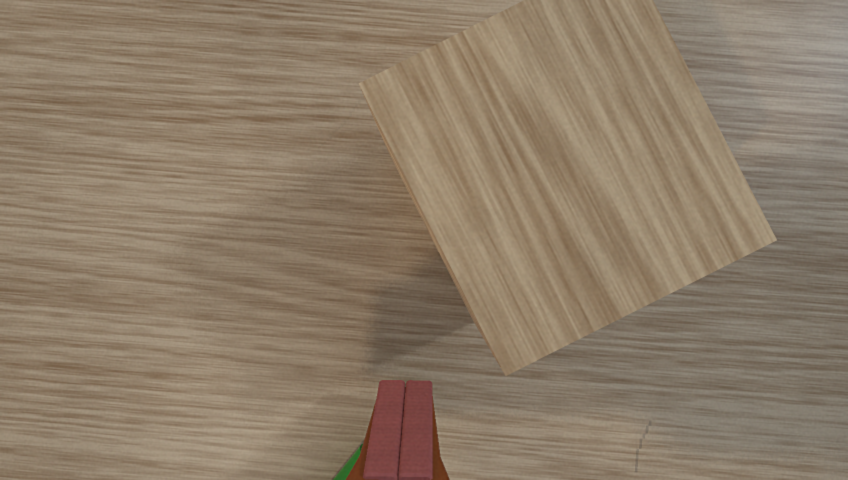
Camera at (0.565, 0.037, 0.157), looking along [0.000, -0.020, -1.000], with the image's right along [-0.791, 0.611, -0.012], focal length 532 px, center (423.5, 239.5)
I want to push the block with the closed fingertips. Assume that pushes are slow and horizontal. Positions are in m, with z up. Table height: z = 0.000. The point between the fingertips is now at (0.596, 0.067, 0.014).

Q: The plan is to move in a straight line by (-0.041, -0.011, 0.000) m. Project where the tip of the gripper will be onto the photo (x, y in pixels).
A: (503, 280)

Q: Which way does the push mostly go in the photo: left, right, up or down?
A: up

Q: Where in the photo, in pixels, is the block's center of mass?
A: (530, 184)

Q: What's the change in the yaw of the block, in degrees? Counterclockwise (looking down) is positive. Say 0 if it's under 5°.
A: 20
